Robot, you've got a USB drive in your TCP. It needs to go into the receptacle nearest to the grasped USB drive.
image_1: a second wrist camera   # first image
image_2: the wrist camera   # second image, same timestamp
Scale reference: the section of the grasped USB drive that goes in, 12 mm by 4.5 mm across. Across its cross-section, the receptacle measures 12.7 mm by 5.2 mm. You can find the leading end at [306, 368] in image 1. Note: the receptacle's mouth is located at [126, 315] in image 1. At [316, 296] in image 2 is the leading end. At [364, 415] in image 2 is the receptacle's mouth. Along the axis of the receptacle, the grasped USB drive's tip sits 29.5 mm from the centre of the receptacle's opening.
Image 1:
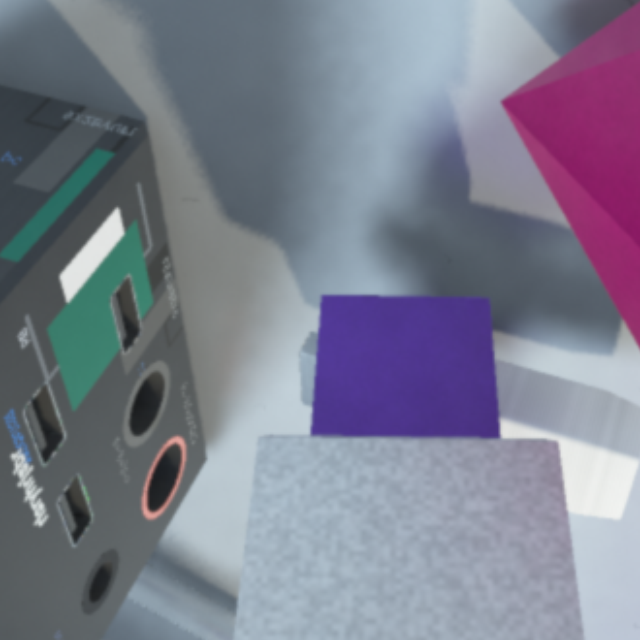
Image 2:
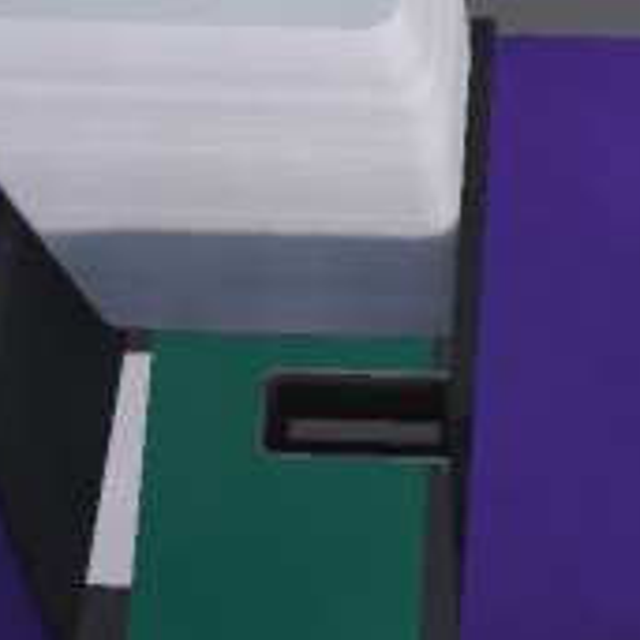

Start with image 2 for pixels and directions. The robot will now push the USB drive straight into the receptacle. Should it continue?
Yes. It's lined up and straight, so guide it straight in.

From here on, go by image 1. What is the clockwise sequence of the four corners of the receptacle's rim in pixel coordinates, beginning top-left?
[128, 274], [141, 331], [124, 354], [110, 298]

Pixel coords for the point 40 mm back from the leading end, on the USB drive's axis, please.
[573, 447]

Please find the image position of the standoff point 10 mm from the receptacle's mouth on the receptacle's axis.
[185, 332]

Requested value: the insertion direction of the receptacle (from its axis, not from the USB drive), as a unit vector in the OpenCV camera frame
[-0.95, -0.25, 0.20]

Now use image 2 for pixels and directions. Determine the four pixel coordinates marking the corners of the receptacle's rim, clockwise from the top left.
[267, 372], [465, 378], [462, 458], [261, 452]

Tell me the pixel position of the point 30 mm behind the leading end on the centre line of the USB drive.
[239, 96]

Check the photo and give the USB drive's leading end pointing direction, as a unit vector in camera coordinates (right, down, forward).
[-0.01, 0.30, 0.95]

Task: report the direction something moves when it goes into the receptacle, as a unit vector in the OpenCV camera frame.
[-0.01, 0.30, 0.95]

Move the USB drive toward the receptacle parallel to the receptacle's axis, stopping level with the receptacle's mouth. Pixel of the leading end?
[361, 416]

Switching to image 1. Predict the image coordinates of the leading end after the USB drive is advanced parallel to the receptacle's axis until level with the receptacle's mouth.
[126, 314]
